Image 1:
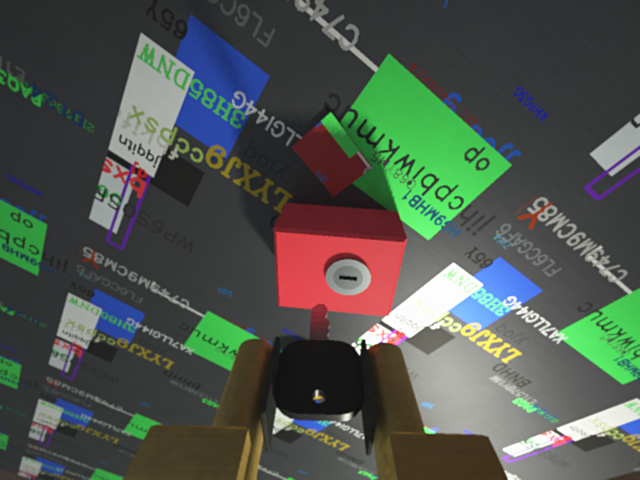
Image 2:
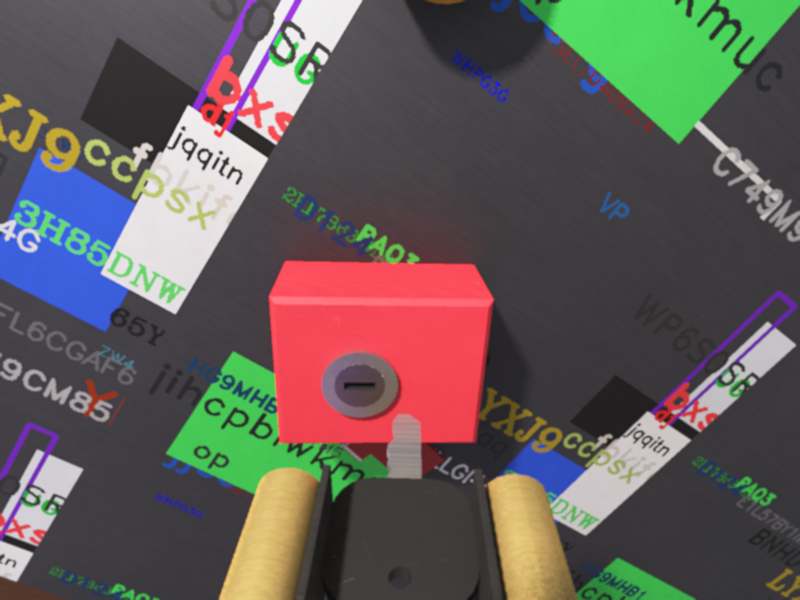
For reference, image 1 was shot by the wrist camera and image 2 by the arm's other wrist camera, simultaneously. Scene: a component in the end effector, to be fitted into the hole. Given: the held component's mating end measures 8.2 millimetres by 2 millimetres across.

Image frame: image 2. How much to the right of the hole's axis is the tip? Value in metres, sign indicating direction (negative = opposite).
0.011

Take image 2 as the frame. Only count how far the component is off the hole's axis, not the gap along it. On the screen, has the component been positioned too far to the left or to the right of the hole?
It has been positioned too far to the right.

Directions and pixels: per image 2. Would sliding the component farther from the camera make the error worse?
No

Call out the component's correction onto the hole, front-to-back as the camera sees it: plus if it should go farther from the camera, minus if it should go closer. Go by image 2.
+2 mm
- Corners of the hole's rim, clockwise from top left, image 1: [339, 275], [357, 276], [356, 280], [338, 279]
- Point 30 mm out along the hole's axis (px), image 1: [346, 325]
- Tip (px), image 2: [403, 417]
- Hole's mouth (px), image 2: [359, 386]

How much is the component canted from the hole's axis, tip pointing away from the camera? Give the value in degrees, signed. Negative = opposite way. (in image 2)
-4
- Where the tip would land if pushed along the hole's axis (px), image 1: [324, 280]
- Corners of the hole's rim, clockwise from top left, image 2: [344, 382], [375, 382], [375, 389], [344, 389]
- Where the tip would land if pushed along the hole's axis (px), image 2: [399, 378]
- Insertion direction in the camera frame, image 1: [0.10, -0.51, 0.85]
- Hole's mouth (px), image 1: [348, 278]
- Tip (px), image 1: [321, 305]
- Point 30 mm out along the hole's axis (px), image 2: [357, 459]
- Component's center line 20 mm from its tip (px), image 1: [320, 340]

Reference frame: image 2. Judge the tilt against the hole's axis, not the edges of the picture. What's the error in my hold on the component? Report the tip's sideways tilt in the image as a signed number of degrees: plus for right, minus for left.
5°

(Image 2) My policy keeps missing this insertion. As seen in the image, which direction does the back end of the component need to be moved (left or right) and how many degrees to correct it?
Right, 5 degrees

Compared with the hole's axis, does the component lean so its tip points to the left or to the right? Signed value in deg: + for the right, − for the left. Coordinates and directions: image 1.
-4

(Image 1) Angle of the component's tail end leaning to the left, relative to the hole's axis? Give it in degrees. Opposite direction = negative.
-4
